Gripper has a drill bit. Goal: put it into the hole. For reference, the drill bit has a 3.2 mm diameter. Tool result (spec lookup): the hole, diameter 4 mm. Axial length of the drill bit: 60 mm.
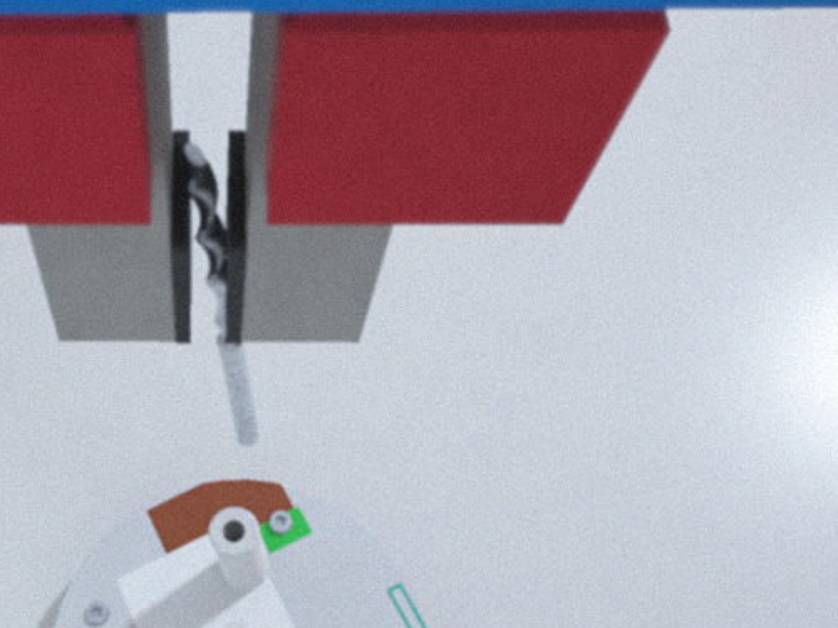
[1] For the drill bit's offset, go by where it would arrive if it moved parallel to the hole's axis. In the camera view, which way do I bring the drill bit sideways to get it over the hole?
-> To the left
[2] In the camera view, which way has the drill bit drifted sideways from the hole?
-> To the right
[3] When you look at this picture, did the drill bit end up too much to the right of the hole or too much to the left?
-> right
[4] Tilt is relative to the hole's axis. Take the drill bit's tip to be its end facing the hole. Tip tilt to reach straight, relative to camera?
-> 5° away from the camera.
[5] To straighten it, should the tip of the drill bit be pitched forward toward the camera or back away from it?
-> The tip should be pitched back away from the camera.
